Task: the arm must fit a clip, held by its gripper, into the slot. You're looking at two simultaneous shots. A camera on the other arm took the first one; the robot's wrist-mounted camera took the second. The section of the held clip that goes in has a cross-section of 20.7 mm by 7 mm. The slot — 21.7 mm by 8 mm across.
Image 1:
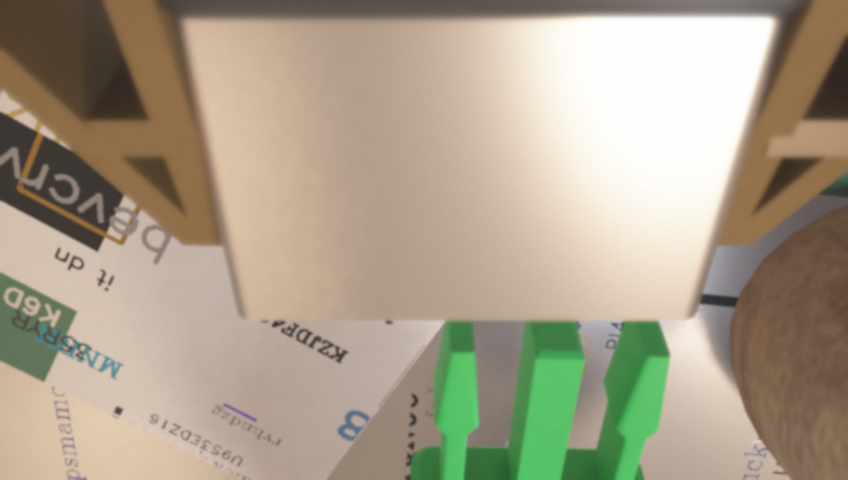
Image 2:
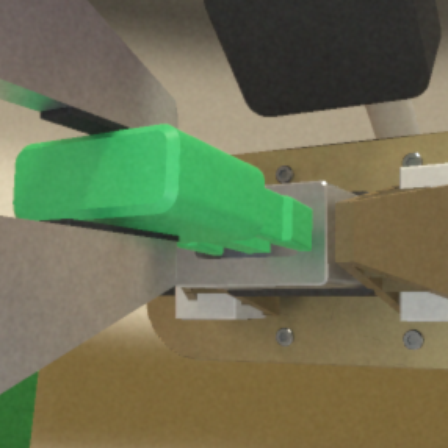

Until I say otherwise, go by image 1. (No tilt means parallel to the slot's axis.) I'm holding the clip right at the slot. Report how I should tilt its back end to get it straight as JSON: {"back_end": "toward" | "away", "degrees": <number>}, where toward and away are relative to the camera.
{"back_end": "away", "degrees": 4.0}

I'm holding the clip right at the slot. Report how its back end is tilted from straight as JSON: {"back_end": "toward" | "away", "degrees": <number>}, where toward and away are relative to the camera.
{"back_end": "toward", "degrees": 4.0}
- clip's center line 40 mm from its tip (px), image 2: [101, 180]
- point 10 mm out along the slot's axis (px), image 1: [459, 328]

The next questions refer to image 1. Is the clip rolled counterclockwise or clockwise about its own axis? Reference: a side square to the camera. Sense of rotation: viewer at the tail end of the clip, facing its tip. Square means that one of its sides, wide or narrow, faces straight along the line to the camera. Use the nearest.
clockwise
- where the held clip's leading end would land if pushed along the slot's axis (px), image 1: [569, 233]
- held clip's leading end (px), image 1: [555, 326]
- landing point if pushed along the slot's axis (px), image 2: [286, 237]

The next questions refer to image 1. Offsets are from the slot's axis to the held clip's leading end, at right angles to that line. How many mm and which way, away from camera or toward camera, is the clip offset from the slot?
1.9 mm away from the camera.

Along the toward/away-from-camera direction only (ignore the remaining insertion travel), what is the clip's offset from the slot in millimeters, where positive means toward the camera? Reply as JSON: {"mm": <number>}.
{"mm": -1.9}
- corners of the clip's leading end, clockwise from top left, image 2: [213, 215], [312, 208], [311, 251], [212, 255]
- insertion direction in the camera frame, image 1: [0.00, -0.77, -0.64]
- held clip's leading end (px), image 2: [260, 232]
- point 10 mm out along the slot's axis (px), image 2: [218, 231]
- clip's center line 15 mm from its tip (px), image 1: [536, 440]
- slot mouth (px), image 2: [245, 236]
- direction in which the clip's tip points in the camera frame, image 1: [0.03, -0.81, -0.59]
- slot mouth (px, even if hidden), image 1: [462, 239]

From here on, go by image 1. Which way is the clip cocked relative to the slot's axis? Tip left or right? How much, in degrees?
right, 1.1°

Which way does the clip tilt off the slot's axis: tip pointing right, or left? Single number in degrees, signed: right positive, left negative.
1.1
